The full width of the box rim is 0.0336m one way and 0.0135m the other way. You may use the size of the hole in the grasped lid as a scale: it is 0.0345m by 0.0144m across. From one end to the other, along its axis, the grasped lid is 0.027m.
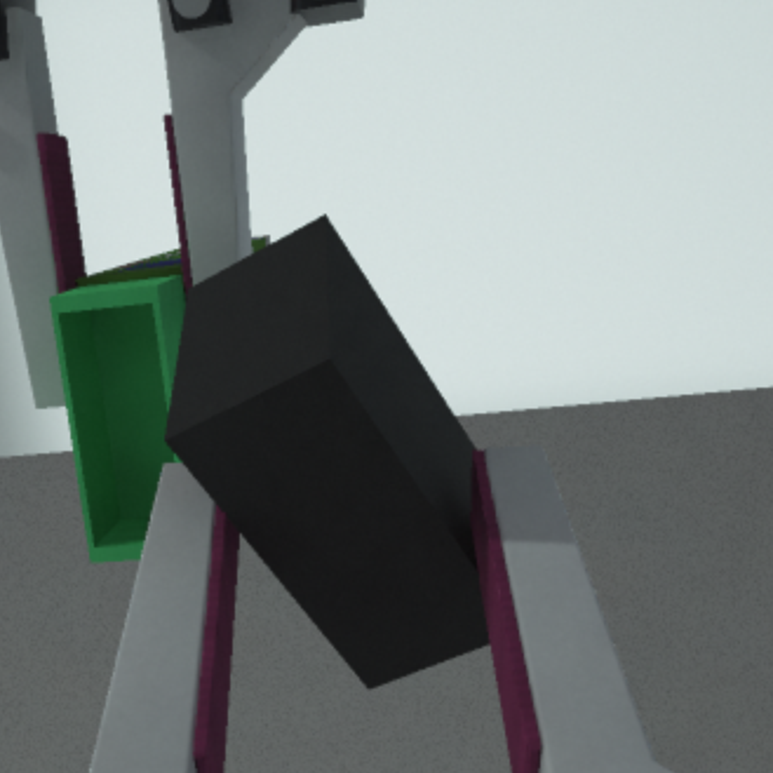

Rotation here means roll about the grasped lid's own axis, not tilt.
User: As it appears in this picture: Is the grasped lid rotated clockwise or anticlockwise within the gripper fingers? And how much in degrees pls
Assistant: 27° anticlockwise
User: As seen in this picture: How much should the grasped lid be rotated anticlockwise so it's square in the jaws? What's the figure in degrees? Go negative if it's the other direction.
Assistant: -27
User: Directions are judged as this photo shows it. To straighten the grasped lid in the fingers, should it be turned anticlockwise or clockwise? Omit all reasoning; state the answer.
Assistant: Clockwise
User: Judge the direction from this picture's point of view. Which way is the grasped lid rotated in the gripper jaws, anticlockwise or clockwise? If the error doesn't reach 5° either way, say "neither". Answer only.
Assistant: Anticlockwise
